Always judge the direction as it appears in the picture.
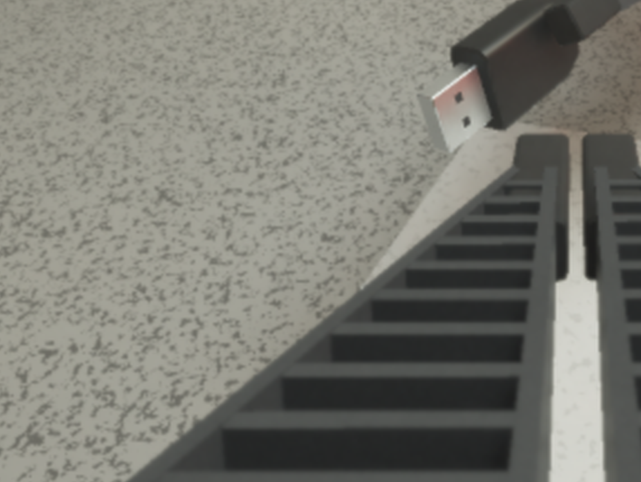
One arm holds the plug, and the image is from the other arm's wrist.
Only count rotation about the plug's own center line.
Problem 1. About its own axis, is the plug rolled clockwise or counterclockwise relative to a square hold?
clockwise
